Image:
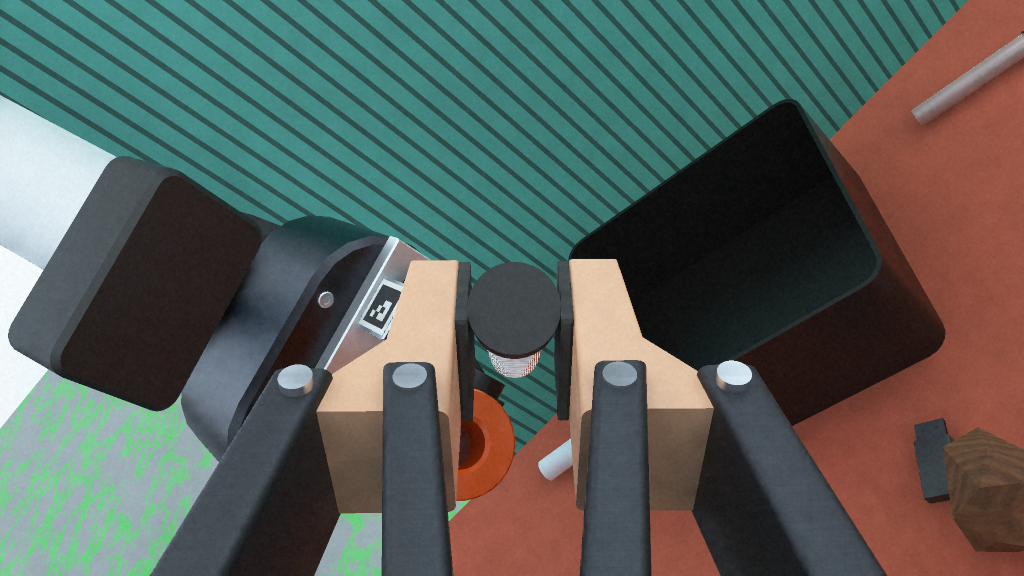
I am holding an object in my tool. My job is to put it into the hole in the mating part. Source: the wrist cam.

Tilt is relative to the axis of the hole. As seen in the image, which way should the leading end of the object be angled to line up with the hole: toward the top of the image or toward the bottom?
bottom

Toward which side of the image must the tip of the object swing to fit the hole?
Left

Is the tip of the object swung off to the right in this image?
Yes.

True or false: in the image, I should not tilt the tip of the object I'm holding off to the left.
False

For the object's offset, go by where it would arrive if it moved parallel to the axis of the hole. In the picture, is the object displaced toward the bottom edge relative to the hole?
No

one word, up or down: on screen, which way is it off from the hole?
up

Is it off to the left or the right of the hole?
right
